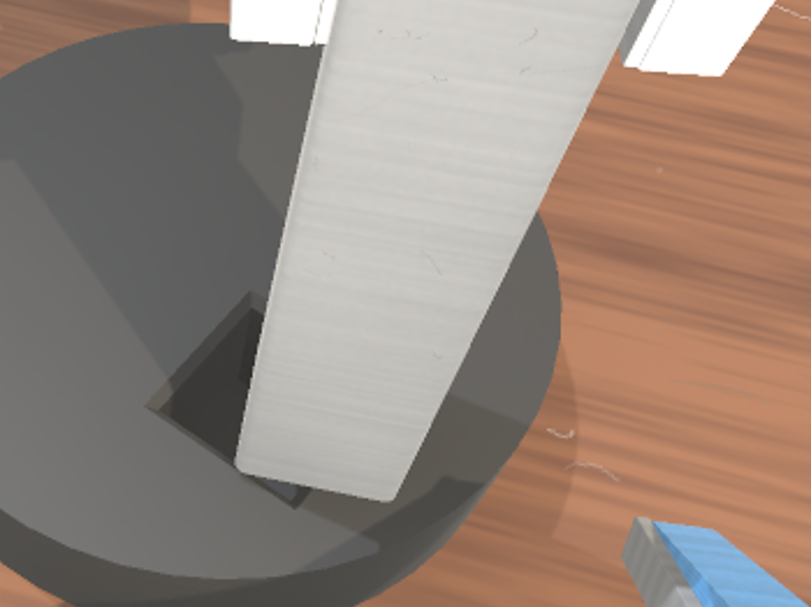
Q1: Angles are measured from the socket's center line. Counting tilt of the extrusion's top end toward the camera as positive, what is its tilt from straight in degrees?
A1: -4.4°
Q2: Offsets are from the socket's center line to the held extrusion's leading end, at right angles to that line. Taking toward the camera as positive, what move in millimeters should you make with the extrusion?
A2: -2.5 mm
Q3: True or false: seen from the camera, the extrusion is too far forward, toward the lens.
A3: True
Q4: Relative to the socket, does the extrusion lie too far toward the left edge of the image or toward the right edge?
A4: It lies too far toward the right edge.
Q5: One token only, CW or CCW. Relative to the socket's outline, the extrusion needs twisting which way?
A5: CW
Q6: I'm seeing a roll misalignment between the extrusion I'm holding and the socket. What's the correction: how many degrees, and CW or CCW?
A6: 25.9° CW
